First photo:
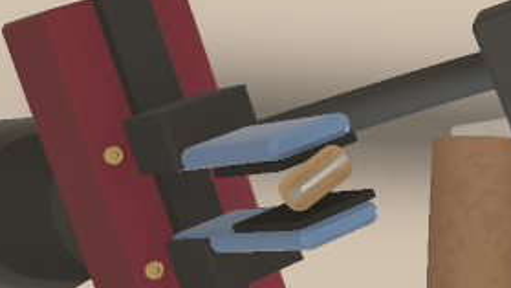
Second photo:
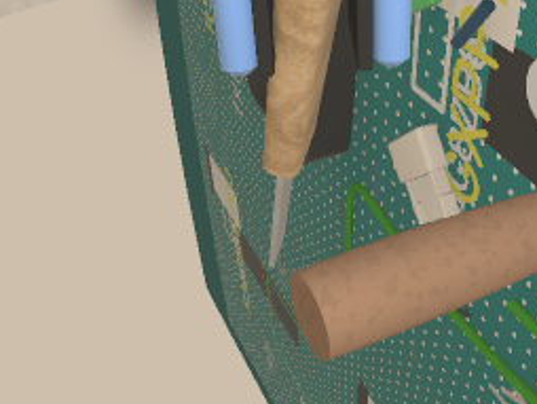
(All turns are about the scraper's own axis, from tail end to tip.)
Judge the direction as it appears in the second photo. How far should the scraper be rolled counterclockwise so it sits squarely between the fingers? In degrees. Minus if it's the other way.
+20
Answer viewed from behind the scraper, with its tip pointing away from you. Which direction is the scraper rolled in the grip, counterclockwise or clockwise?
Clockwise
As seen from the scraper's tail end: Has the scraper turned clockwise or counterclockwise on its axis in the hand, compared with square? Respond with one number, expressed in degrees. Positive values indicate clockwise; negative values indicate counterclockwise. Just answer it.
+20
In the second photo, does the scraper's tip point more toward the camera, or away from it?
Away
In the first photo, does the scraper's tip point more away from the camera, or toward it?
Toward
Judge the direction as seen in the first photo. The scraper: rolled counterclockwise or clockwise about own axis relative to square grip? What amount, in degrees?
Counterclockwise, 20°
